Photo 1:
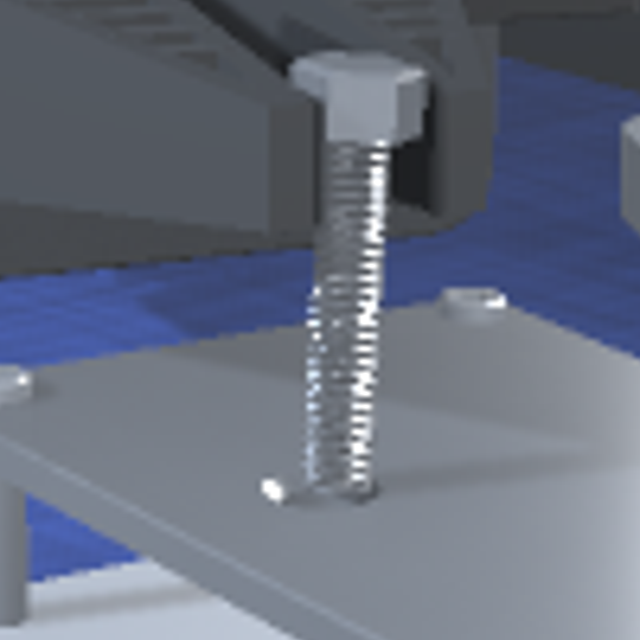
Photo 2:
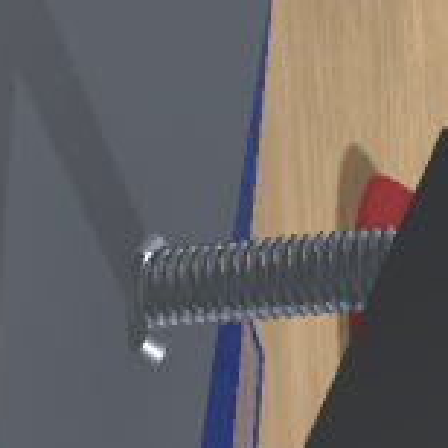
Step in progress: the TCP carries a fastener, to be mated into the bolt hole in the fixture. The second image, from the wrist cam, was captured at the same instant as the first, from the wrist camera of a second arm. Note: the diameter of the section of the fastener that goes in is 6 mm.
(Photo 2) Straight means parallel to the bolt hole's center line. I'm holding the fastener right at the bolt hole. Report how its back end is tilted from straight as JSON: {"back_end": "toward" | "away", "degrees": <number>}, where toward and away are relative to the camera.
{"back_end": "toward", "degrees": 3}
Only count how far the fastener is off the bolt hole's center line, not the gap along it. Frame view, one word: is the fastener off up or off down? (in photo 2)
up
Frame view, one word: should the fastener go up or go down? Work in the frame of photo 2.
down
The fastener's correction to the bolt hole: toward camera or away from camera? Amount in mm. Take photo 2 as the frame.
Away from camera, 1.0 mm.
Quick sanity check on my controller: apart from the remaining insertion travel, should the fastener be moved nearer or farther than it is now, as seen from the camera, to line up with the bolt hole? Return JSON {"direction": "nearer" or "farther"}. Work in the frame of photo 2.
{"direction": "farther"}
